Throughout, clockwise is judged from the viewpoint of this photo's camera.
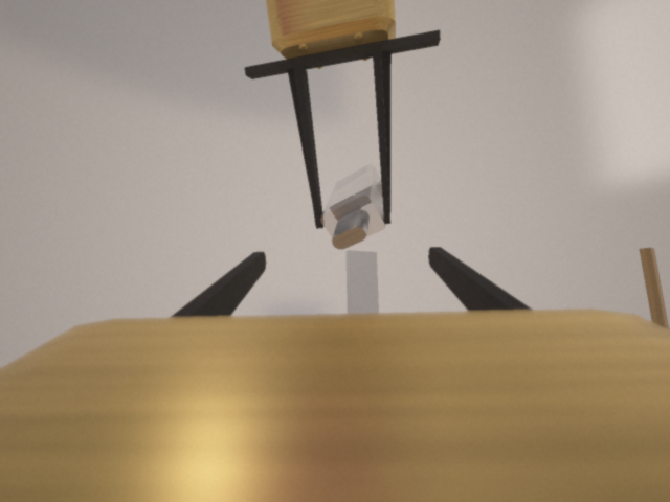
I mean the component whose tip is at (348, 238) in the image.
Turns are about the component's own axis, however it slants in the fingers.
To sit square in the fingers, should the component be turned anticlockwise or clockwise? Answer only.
clockwise

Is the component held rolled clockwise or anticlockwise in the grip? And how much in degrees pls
anticlockwise, 23.0 degrees
